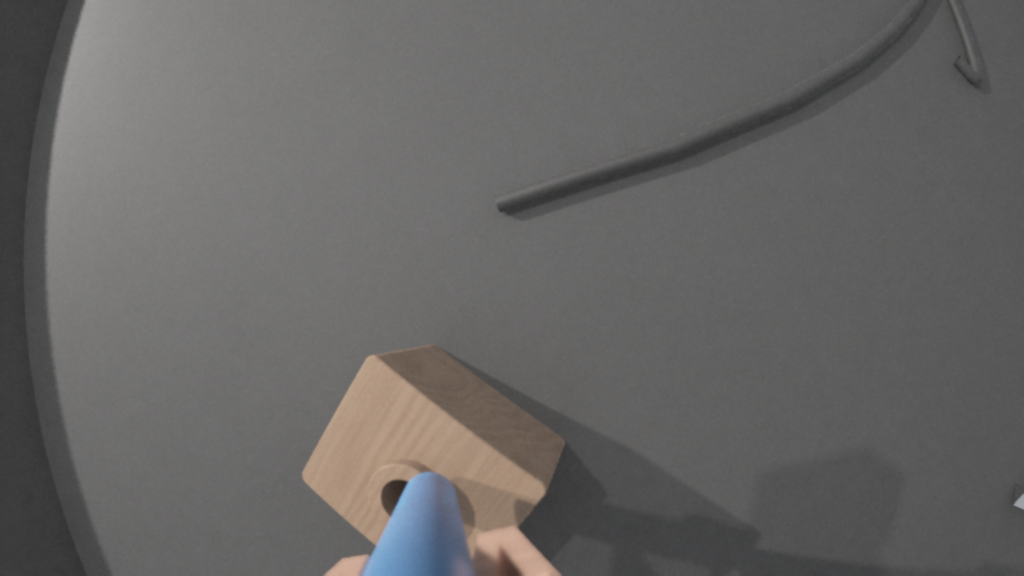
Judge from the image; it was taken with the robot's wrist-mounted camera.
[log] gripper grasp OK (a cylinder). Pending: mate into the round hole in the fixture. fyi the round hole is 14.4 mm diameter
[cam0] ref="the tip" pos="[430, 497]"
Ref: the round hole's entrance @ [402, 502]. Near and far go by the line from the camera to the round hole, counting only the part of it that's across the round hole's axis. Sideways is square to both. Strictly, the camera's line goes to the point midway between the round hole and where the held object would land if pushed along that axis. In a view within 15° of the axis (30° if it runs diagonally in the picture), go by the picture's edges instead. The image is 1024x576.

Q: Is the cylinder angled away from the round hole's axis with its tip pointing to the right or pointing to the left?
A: left

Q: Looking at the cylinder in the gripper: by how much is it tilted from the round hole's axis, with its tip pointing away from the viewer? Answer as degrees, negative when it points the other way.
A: 25

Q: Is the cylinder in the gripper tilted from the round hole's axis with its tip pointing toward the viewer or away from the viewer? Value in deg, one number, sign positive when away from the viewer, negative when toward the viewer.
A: 25

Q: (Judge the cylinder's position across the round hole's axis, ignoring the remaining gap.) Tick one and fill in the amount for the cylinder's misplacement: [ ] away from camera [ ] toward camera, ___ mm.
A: Toward camera, 13.4 mm

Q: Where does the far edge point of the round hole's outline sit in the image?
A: [388, 515]

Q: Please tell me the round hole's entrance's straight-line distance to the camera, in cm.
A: 13.5 cm

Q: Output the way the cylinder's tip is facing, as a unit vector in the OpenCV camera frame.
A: [-0.16, 0.28, 0.95]

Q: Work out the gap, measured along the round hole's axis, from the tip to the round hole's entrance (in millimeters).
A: 8.2

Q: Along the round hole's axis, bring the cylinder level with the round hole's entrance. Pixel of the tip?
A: [441, 486]

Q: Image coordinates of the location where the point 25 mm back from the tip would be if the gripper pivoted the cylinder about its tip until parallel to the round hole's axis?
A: [385, 539]
